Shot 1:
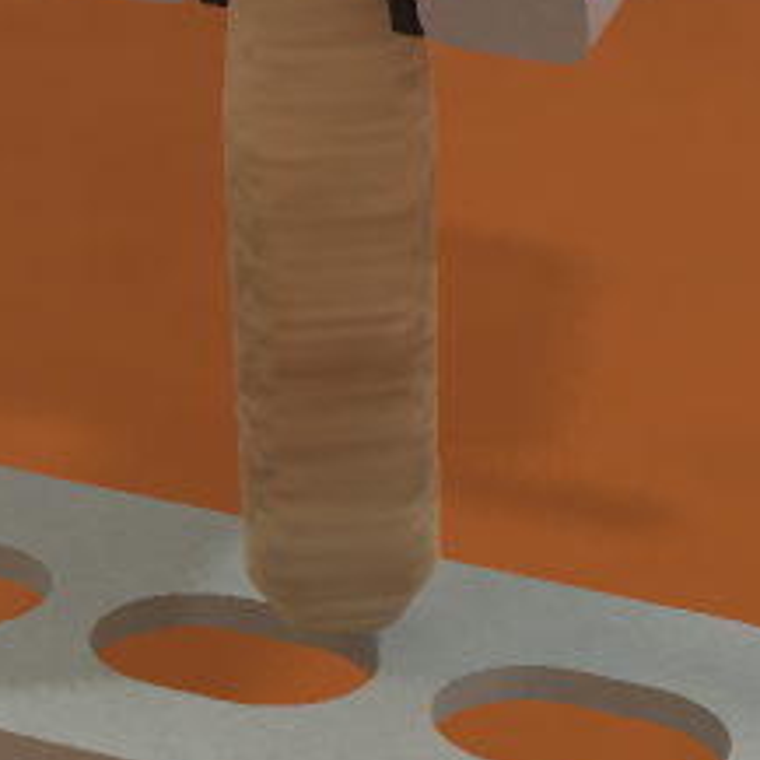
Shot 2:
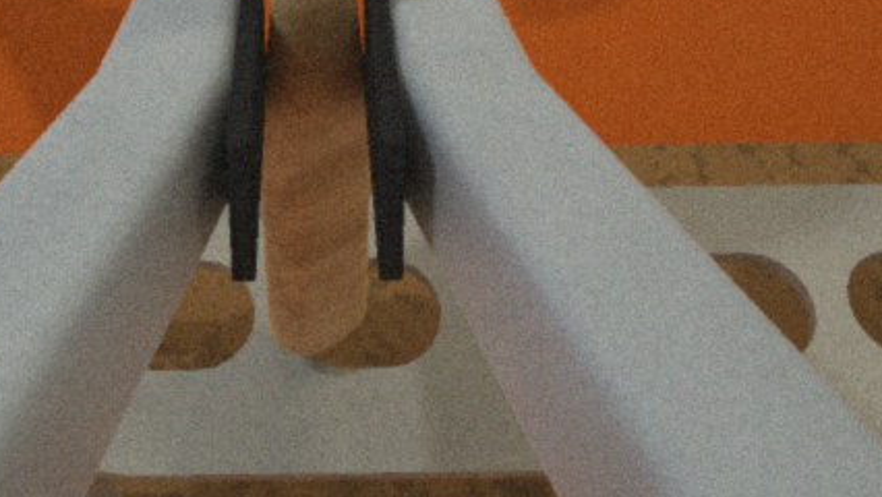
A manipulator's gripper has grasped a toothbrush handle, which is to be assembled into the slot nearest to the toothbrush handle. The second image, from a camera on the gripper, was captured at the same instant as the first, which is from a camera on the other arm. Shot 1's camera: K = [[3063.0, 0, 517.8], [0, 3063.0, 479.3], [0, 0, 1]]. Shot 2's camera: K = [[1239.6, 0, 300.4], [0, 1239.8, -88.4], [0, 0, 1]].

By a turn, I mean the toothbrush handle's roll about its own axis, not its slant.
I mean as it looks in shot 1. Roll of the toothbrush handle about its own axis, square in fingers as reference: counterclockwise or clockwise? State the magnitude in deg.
counterclockwise, 29.7 degrees
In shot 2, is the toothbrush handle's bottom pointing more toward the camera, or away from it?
away
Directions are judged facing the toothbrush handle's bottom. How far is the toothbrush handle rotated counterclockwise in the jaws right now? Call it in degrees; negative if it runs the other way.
-29.7
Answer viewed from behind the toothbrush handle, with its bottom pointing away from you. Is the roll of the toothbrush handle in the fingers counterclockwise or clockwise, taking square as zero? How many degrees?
counterclockwise, 29.7 degrees
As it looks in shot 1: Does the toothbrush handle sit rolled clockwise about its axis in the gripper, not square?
no
